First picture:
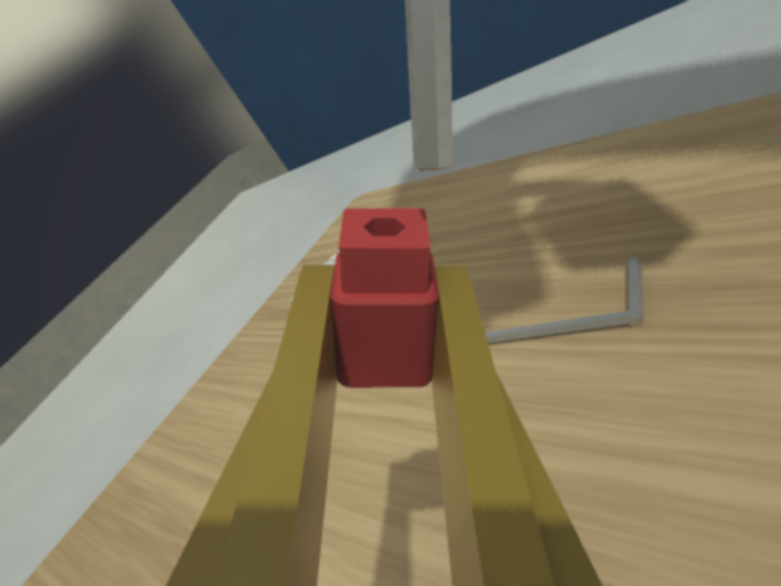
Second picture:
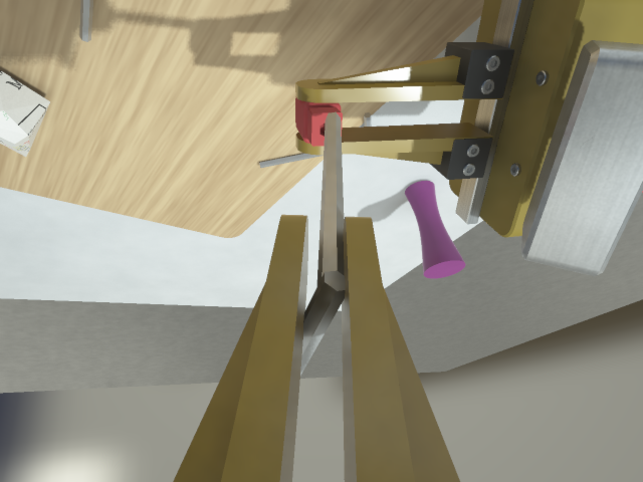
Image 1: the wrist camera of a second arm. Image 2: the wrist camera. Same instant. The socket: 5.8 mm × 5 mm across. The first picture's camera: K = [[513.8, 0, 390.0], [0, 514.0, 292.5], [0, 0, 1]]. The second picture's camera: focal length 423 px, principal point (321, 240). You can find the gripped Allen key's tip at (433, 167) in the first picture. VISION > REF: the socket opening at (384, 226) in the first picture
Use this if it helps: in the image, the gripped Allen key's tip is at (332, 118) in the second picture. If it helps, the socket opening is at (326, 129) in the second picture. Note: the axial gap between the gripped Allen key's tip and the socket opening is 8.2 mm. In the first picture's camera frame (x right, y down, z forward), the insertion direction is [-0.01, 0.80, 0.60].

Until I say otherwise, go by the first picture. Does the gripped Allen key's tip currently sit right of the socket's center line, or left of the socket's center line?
right

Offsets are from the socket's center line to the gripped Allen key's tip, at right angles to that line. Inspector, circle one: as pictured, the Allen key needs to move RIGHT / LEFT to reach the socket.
Left

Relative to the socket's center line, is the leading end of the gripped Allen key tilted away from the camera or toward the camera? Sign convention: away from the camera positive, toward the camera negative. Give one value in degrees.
-14

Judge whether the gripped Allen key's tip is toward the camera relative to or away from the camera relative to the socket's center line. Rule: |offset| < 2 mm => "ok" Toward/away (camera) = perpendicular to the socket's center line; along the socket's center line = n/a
ok

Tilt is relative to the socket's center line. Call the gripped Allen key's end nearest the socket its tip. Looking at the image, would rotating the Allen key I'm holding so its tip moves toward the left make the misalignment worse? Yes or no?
No

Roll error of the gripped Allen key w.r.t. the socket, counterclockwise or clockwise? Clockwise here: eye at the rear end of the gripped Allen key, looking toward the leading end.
clockwise

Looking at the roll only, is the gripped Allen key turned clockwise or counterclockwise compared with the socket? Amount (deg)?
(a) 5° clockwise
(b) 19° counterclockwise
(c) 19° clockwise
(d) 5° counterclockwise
c
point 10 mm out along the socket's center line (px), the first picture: (384, 153)
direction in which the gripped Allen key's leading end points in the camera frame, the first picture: [0.07, 0.92, 0.38]
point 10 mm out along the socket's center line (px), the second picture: (334, 138)
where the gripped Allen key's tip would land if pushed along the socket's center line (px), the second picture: (327, 112)
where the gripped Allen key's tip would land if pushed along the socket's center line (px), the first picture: (429, 226)

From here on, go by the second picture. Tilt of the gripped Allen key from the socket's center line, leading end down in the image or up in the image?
up

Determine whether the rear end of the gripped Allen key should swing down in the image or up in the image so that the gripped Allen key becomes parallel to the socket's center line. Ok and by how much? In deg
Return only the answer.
4° up
